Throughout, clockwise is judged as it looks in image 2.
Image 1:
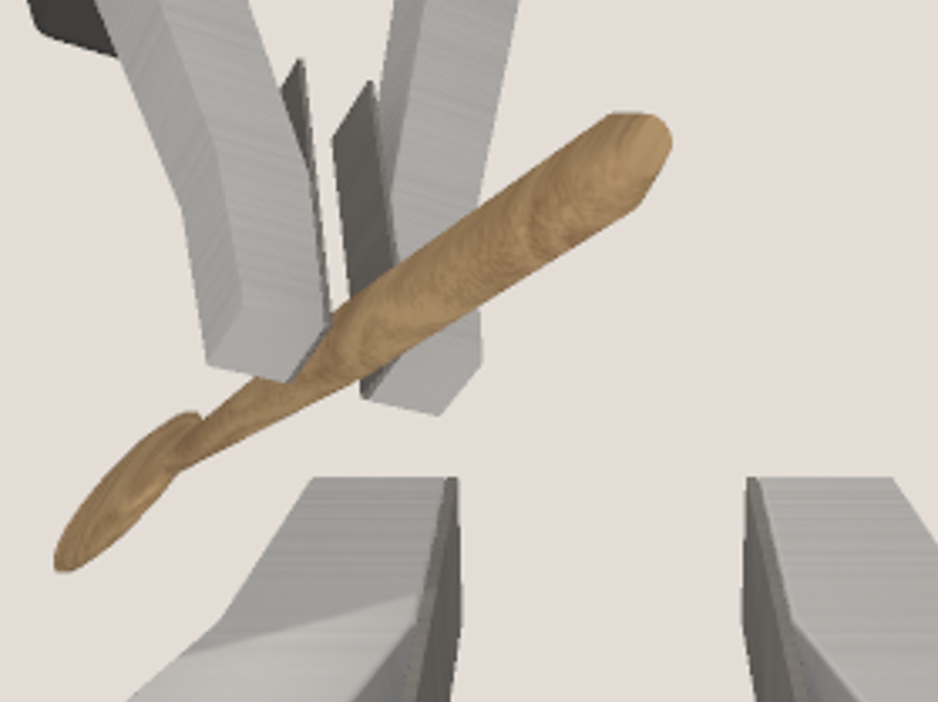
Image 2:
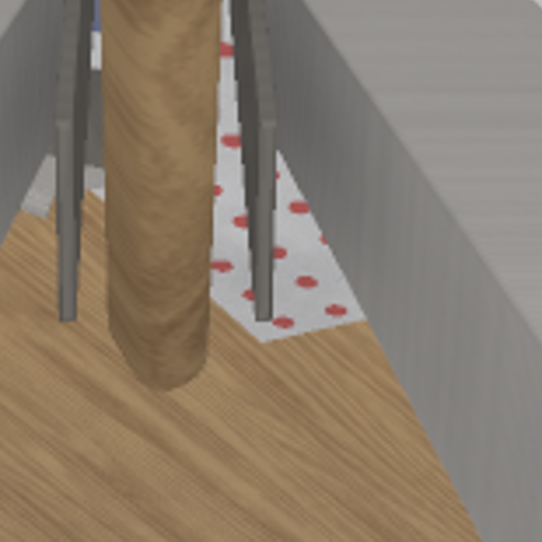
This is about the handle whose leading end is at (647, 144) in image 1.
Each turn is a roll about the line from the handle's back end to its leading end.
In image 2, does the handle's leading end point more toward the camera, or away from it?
away

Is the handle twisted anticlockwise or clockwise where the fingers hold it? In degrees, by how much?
anticlockwise, 28.5°

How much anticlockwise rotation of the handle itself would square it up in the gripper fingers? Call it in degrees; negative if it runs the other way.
-28.5
